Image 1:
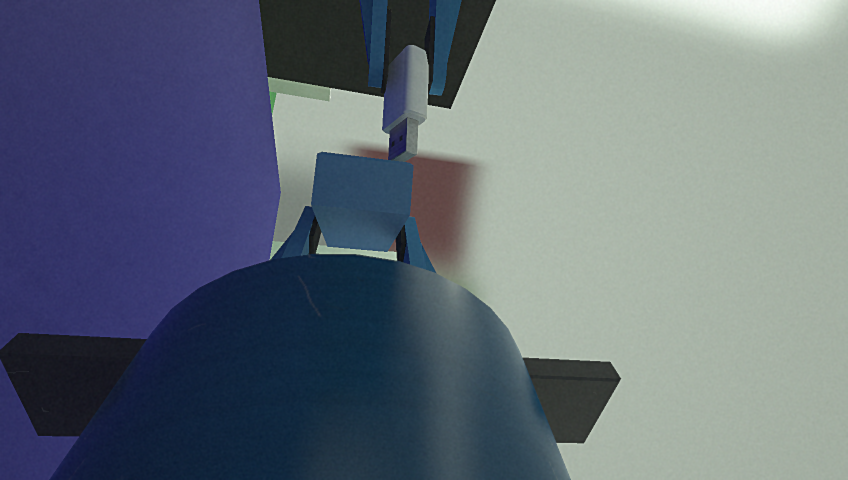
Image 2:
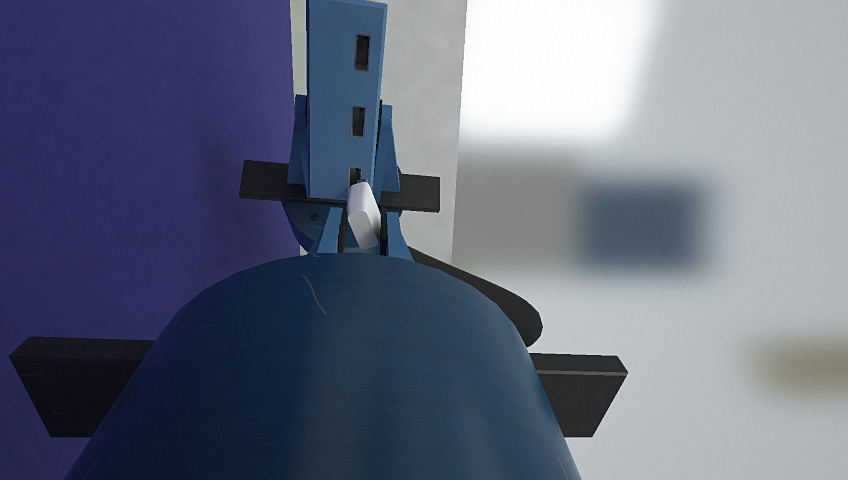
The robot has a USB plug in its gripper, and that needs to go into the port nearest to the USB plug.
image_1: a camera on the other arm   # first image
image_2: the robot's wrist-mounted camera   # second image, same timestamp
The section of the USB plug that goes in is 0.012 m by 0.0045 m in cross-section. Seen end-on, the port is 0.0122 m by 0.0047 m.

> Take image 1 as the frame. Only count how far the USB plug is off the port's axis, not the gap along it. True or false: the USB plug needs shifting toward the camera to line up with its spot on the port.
False
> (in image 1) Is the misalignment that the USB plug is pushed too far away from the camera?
No
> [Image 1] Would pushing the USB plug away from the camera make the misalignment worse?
No
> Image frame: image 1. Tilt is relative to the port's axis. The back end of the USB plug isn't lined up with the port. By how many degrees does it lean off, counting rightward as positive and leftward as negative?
-1.6°
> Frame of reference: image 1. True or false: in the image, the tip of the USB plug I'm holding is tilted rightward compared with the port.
True
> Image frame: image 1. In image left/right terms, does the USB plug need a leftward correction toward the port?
Yes
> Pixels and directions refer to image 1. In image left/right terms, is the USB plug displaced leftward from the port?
No
